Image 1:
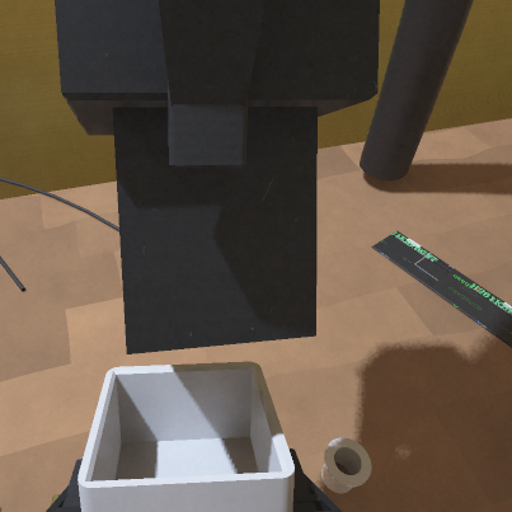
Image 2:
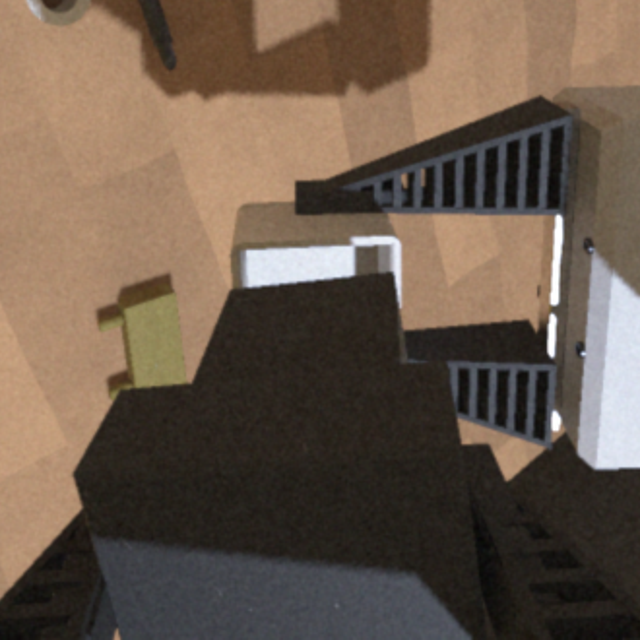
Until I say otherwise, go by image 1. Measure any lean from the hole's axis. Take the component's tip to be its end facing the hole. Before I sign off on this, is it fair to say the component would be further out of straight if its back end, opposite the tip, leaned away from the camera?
Yes
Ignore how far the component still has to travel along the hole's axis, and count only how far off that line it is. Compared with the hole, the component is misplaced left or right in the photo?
Right
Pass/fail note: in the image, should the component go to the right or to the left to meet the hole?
To the left
